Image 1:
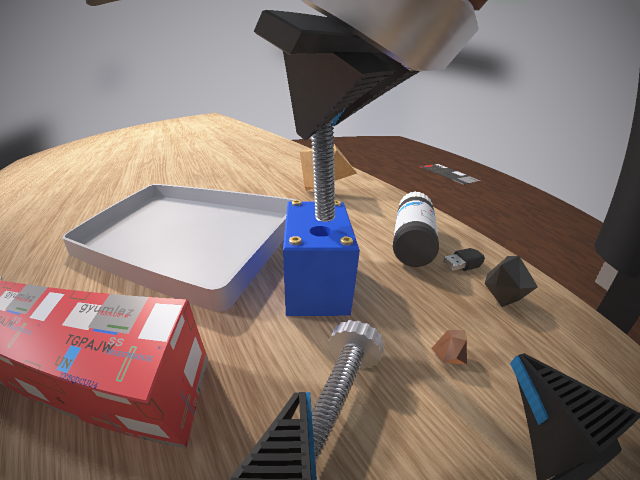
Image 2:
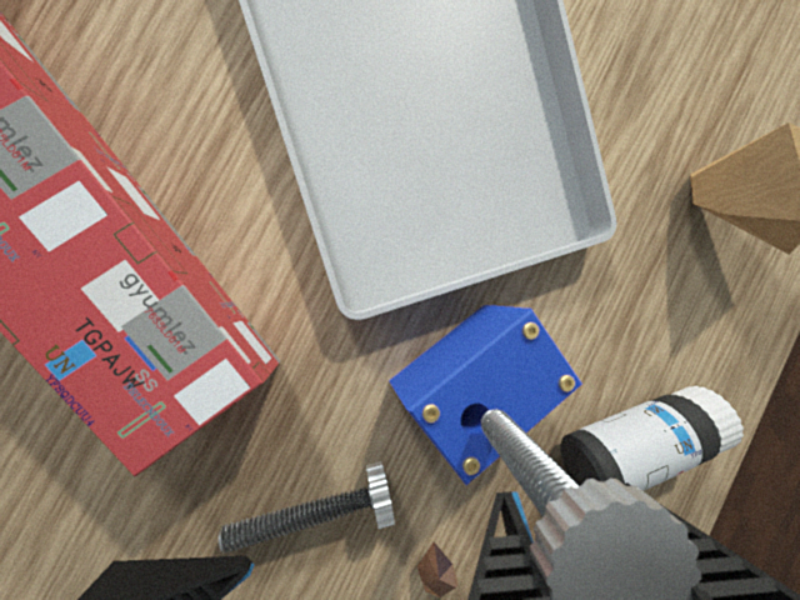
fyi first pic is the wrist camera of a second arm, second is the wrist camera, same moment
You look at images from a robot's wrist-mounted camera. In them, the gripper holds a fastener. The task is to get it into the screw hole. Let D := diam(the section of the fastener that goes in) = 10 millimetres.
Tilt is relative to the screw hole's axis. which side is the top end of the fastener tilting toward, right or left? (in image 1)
left

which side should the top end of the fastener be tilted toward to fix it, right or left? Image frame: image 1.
right

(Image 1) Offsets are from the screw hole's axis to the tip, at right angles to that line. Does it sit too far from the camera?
Yes.

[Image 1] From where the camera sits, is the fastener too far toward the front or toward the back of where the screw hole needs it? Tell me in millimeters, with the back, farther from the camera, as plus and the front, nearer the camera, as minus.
+3.8 mm

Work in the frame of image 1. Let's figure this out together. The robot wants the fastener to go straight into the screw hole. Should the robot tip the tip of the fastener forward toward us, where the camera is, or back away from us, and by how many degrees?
Forward toward us, 7 degrees.
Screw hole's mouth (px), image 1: (320,231)
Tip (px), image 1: (325,217)
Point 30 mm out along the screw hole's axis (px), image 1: (323,172)
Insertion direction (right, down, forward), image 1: [-0.03, 0.85, 0.53]
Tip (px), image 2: (495,423)
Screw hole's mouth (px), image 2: (476,419)
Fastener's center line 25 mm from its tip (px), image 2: (524,458)
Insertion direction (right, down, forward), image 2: [-0.19, -0.04, 0.98]
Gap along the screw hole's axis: 5.9 mm
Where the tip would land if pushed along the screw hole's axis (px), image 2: (487,417)
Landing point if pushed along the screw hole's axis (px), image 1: (324,227)
